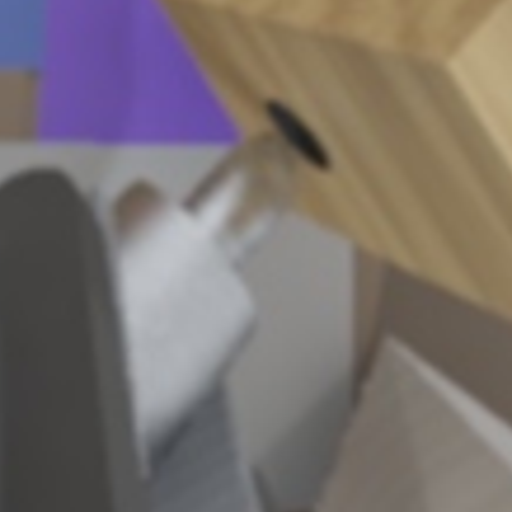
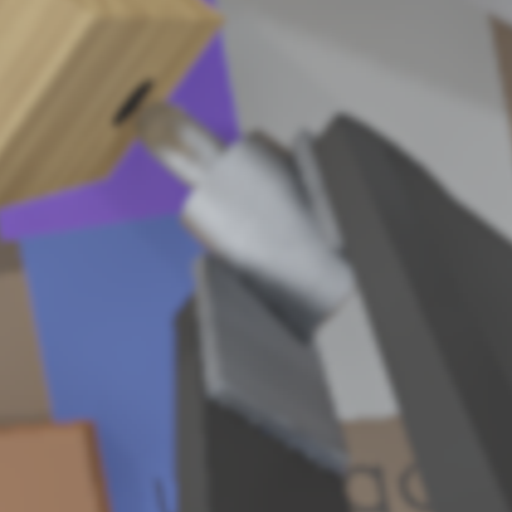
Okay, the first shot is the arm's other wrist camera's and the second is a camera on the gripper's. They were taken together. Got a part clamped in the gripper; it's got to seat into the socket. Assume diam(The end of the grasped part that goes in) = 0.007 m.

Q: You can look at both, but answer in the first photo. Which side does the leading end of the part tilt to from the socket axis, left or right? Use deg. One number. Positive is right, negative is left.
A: -1
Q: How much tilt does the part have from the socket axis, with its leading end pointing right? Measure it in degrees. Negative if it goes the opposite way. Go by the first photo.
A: -1
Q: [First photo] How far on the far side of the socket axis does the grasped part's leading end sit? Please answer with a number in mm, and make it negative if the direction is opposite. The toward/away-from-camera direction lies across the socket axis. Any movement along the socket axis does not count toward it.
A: -0.1
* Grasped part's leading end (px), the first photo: [282, 152]
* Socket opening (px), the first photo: [297, 134]
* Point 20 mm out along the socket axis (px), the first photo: [150, 295]
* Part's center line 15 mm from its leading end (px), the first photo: [174, 274]
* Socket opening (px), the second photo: [133, 102]
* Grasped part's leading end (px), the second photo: [145, 113]
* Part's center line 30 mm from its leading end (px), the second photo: [332, 269]
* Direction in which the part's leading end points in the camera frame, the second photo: [-0.73, -0.63, 0.26]
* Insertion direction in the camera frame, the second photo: [-0.73, -0.64, 0.26]
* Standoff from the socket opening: 2.3 mm
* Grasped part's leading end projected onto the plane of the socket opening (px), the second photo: [132, 102]
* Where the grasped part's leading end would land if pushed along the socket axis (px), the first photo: [298, 135]
